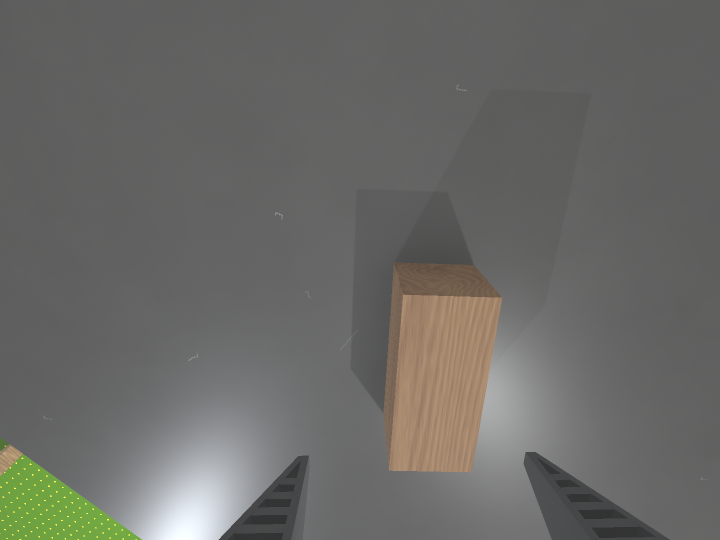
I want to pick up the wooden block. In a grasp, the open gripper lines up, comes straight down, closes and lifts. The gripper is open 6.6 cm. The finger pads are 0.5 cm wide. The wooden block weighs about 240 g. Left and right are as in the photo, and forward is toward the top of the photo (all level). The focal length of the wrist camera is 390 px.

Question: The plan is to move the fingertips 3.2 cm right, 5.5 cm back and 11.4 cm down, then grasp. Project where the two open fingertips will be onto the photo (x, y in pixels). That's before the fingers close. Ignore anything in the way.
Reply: (384, 383) and (489, 382)

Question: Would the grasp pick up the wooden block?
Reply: Yes.

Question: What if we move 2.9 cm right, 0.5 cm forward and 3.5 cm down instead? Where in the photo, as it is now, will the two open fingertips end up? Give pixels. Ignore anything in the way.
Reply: (393, 379) and (564, 376)

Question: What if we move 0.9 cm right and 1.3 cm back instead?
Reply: (339, 492) and (546, 489)
